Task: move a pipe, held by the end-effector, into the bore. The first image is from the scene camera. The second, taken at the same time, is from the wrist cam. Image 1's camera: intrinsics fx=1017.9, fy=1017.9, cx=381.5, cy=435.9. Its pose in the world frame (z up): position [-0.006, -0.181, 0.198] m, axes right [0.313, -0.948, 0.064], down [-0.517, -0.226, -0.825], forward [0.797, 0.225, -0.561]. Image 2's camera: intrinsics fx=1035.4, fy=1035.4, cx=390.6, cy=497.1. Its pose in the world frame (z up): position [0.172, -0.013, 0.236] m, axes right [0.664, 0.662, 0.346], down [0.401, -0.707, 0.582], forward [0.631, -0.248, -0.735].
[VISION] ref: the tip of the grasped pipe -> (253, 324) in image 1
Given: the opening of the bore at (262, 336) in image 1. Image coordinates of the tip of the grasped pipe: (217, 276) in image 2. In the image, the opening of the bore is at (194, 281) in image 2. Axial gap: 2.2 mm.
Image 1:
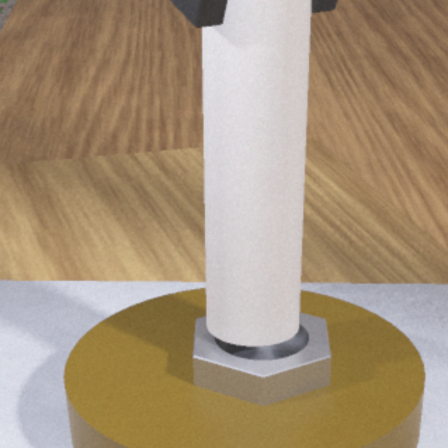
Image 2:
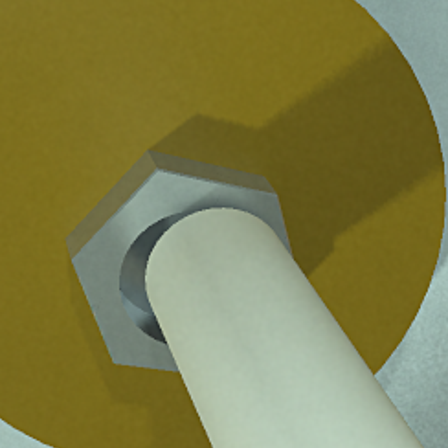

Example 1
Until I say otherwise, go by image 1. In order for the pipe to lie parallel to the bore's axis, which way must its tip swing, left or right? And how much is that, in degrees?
1° right

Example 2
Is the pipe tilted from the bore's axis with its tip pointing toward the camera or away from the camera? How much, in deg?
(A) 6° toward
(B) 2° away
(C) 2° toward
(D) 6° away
C

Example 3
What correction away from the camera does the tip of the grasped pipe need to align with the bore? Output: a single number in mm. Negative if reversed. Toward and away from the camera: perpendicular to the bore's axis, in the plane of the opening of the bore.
-3.9

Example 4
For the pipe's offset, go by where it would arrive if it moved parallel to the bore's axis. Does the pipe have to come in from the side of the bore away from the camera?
Yes
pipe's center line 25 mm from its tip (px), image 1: (253, 253)
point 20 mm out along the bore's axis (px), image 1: (261, 280)
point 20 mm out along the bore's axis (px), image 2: (215, 325)
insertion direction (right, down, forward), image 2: [-0.35, -0.58, 0.74]
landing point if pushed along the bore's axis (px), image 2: (215, 272)
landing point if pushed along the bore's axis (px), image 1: (253, 330)
